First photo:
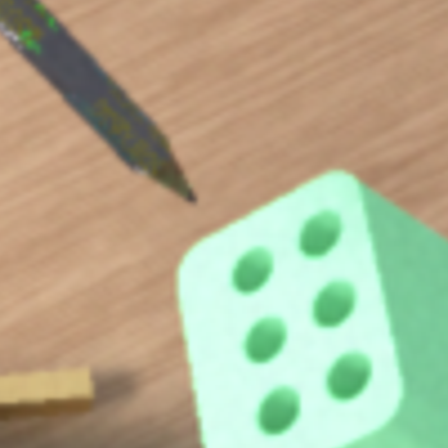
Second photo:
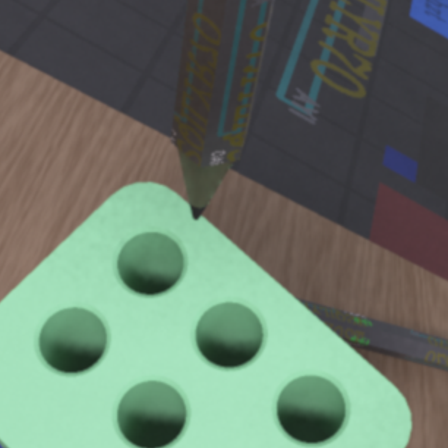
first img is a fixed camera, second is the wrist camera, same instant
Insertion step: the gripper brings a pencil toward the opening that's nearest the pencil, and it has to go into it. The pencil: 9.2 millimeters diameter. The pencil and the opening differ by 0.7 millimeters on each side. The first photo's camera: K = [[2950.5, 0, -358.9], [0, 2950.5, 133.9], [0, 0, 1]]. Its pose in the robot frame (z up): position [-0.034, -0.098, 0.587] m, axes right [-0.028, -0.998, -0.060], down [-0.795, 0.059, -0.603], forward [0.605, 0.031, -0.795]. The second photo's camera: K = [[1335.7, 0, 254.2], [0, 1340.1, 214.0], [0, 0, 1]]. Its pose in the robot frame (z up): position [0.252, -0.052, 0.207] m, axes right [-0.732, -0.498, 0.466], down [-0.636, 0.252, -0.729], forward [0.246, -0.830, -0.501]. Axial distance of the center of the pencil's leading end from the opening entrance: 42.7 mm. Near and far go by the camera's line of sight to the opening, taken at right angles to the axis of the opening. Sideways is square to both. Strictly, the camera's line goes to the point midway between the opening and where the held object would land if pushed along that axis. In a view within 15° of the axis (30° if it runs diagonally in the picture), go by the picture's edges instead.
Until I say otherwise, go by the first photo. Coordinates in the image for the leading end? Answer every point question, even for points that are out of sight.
(195, 202)
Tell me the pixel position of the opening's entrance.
(332, 302)
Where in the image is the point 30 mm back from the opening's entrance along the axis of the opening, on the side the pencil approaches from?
(241, 245)
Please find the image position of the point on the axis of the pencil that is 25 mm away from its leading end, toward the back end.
(135, 138)
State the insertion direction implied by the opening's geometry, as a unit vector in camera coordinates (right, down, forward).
[0.73, 0.40, 0.56]
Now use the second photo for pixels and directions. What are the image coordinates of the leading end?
(196, 217)
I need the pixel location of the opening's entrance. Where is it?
(229, 333)
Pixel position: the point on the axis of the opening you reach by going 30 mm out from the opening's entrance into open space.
(225, 270)
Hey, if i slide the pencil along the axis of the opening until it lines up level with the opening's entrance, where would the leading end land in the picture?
(207, 316)
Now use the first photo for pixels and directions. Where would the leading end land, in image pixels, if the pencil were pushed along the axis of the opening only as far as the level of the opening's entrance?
(327, 285)
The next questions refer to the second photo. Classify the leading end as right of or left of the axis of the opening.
left
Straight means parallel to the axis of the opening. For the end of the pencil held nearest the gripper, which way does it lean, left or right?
right
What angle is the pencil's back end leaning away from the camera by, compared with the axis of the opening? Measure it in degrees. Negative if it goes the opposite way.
8.4
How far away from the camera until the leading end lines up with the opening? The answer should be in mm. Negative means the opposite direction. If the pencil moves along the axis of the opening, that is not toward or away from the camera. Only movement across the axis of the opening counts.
-3
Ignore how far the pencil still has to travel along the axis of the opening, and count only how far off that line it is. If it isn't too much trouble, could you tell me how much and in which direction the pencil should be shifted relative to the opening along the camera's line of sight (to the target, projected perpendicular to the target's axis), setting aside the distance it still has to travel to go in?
3 mm toward the camera
